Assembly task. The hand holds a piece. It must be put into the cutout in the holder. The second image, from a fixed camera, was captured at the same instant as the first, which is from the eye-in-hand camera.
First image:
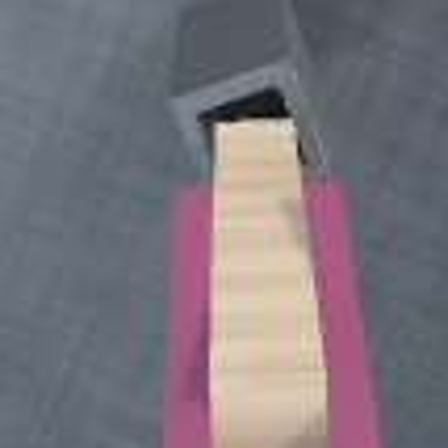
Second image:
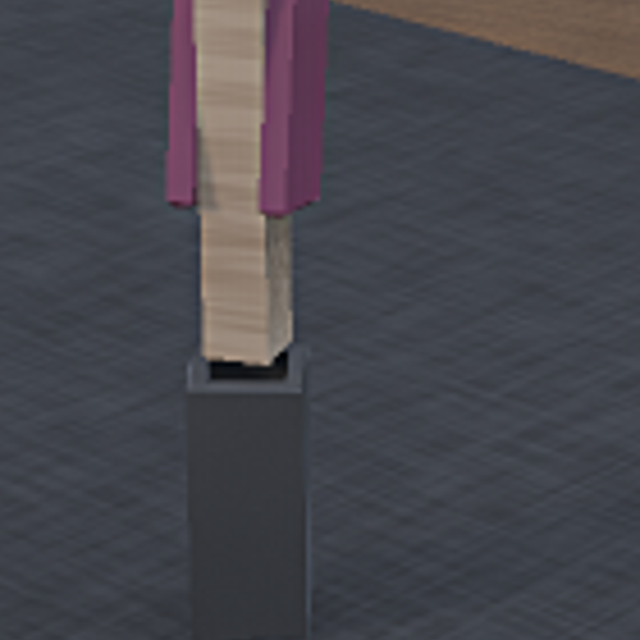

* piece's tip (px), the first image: [256, 157]
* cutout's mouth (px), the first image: [251, 139]
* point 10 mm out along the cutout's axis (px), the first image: [253, 177]
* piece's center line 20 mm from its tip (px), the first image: [260, 242]
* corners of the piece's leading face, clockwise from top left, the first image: [216, 122], [293, 119], [296, 192], [220, 195]
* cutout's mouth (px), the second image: [247, 366]
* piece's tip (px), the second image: [248, 348]
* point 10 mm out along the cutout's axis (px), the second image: [246, 293]
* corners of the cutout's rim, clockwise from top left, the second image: [212, 351], [288, 351], [284, 381], [206, 381]
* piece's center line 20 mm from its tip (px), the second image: [245, 202]
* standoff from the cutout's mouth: 1.8 mm
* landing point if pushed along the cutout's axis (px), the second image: [248, 361]
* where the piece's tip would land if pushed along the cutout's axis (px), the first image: [256, 151]
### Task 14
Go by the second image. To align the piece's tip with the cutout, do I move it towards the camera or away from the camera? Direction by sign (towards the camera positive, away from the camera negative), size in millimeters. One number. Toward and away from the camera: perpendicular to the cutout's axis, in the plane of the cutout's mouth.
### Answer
1.5
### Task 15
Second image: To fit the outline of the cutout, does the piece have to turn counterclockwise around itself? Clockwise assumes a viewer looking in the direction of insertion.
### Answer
yes
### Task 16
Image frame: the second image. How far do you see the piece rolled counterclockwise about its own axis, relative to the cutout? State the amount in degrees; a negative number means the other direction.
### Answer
-17
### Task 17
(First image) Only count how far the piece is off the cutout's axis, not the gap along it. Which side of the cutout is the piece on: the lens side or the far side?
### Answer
the far side
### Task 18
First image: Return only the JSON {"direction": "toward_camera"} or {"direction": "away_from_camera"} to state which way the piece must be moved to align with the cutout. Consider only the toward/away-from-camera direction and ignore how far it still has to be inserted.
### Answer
{"direction": "toward_camera"}
